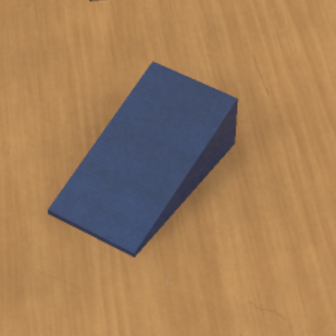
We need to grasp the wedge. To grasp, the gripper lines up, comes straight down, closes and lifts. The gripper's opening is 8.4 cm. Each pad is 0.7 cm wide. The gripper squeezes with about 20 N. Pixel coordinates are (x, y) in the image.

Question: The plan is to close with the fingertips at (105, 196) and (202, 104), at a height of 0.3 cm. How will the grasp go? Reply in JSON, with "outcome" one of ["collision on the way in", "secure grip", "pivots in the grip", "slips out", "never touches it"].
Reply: {"outcome": "collision on the way in"}
